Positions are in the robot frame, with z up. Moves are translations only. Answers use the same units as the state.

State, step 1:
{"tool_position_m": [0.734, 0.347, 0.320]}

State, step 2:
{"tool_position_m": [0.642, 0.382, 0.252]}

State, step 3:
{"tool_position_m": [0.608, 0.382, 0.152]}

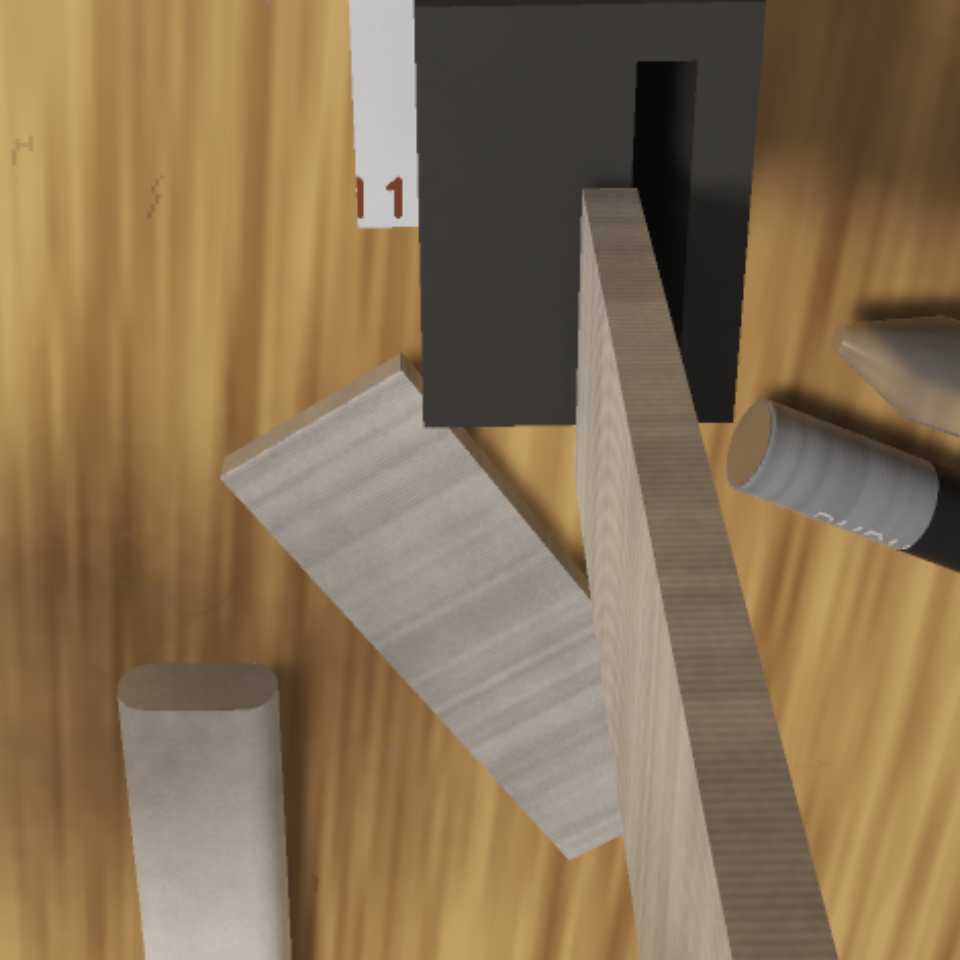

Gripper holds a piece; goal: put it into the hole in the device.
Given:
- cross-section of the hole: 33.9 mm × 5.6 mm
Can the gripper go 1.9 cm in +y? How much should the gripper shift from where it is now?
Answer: [0.000, 0.019, 0.000]
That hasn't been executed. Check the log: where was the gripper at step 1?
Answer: [0.734, 0.347, 0.320]
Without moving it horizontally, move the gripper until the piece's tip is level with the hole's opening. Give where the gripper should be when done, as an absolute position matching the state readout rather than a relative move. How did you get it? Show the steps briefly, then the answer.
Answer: Now at [0.608, 0.382, 0.152]
Move by [0.000, 0.000, -0.001]
x: 0.608 + 0.000 = 0.608
y: 0.382 + 0.000 = 0.382
z: 0.152 - 0.001 = 0.151
Final answer: [0.608, 0.382, 0.151]
